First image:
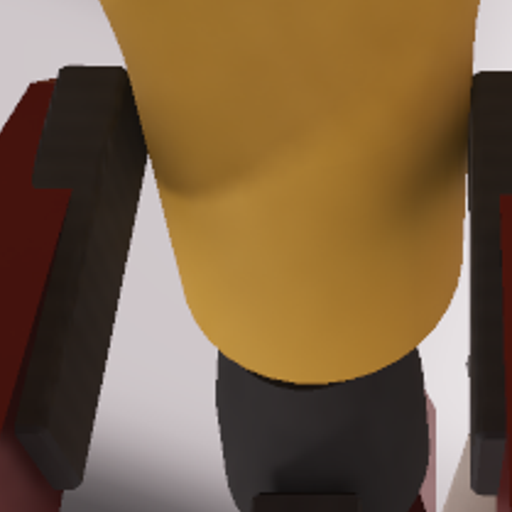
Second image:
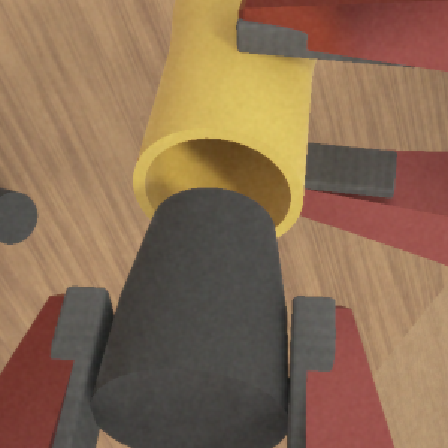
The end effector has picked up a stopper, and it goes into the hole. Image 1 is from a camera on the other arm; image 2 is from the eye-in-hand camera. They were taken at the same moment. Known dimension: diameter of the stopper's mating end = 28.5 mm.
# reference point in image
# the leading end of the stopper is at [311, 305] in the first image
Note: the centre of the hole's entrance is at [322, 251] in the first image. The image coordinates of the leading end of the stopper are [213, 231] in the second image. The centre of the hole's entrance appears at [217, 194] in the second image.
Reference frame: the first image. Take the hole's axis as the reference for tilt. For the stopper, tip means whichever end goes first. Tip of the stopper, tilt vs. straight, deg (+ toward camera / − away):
-2°

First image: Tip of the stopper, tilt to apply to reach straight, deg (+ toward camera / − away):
2°

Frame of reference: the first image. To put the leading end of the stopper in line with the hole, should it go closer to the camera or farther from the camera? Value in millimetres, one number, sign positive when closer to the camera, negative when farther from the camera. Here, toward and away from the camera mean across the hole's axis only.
-0.5
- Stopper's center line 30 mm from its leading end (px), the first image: [324, 421]
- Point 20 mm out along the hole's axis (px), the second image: [203, 273]
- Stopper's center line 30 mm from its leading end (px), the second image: [196, 372]
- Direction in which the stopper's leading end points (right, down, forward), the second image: [0.05, -0.77, 0.64]
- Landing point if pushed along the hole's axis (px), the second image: [221, 187]
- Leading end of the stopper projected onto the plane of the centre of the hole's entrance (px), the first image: [306, 256]
